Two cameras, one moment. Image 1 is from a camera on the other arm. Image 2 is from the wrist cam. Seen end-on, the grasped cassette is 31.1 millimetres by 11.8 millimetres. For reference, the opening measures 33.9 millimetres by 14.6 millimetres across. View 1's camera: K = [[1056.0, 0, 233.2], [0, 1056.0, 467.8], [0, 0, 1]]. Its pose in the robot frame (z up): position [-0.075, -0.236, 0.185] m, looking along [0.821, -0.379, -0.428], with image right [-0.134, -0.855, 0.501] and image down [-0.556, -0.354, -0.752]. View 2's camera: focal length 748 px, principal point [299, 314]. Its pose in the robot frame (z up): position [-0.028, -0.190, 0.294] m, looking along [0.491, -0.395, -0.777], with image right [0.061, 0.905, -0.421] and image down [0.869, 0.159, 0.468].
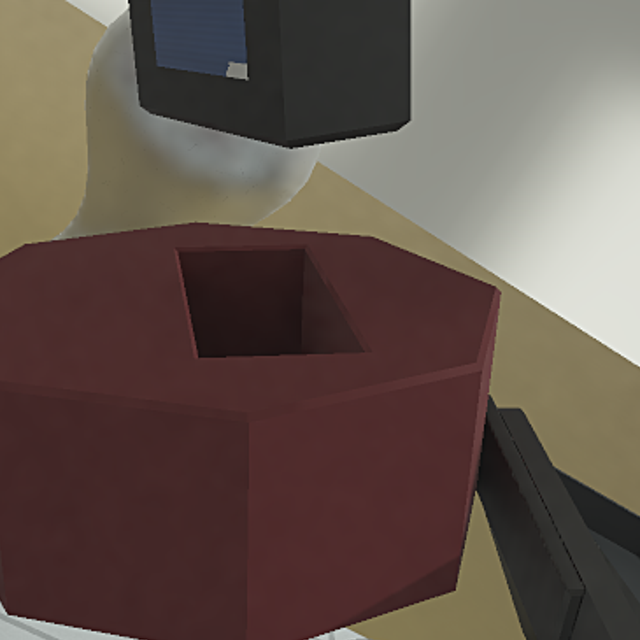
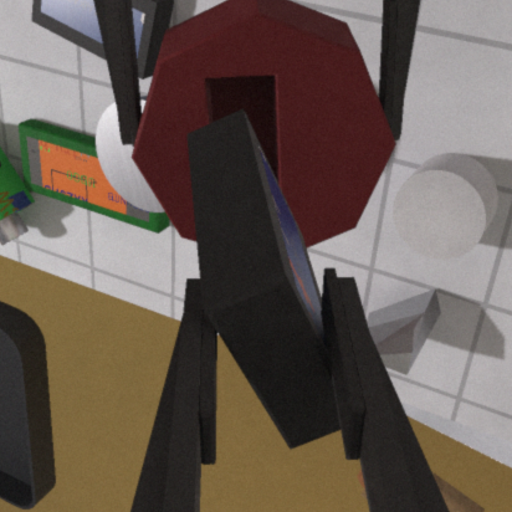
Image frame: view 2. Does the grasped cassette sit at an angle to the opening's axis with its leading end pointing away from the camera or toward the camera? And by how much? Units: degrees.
toward, 1.3°
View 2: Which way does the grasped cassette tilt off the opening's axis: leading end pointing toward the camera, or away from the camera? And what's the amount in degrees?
toward, 1.3°
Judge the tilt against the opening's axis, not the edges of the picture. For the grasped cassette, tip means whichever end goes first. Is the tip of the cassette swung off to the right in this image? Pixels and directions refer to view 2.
No.
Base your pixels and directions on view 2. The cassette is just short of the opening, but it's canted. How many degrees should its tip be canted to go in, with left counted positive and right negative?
-4.4°
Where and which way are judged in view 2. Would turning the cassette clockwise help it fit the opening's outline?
Yes.
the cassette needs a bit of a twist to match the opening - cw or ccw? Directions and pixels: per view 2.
cw
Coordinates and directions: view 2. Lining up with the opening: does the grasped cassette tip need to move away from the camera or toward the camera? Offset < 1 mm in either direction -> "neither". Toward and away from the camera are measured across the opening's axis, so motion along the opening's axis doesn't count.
neither
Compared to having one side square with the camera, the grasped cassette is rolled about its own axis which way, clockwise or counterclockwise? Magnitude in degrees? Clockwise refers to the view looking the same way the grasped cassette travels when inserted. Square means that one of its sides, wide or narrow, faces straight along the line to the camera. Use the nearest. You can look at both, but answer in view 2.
counterclockwise, 12.8°
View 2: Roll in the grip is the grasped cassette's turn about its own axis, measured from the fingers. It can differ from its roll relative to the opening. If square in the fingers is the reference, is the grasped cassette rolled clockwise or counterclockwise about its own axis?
counterclockwise
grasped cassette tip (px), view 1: [261, 121]
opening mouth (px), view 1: [259, 292]
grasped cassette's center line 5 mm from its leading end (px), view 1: [257, 64]
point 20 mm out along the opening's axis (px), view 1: [263, 82]
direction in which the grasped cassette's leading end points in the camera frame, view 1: [0.07, 0.89, 0.44]
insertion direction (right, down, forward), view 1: [0.00, 0.89, 0.46]
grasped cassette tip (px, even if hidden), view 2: [247, 185]
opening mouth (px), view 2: [245, 153]
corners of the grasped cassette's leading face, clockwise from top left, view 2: [192, 134], [240, 112], [297, 232], [253, 250]
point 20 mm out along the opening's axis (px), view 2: [247, 194]
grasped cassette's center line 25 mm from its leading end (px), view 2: [261, 251]
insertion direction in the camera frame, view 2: [-0.08, -0.58, 0.81]
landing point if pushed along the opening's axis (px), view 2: [245, 152]
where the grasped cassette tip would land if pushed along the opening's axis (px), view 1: [258, 293]
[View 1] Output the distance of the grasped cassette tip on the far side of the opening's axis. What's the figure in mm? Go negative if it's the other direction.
0
